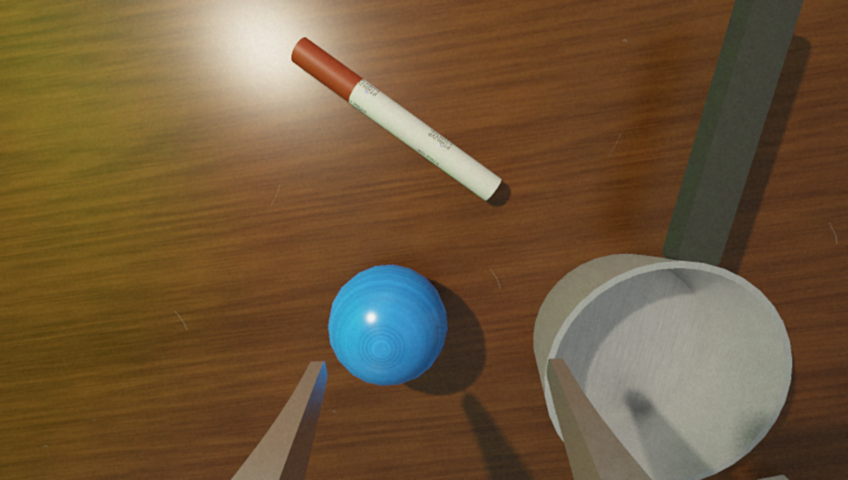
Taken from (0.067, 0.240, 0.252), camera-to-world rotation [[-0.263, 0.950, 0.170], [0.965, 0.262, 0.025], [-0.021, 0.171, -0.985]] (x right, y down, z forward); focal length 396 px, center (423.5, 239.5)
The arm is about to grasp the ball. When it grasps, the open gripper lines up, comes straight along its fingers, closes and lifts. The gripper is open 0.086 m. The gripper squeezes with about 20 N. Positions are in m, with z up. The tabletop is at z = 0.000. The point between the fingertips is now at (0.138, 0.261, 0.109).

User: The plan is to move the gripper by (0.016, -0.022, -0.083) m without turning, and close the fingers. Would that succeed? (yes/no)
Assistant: yes

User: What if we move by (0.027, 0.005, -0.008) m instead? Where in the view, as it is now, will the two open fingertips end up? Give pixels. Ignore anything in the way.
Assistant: (327, 417) and (531, 416)

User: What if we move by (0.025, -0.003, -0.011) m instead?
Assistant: (313, 405) and (515, 403)

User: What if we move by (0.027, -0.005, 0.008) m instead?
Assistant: (293, 438) and (519, 436)

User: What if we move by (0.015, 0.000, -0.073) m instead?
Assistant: (353, 329) and (502, 327)

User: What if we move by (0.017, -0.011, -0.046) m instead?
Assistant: (321, 348) and (489, 345)

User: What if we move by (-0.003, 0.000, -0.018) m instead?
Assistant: (338, 341) and (537, 339)

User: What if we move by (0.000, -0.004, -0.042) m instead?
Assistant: (340, 324) and (514, 321)
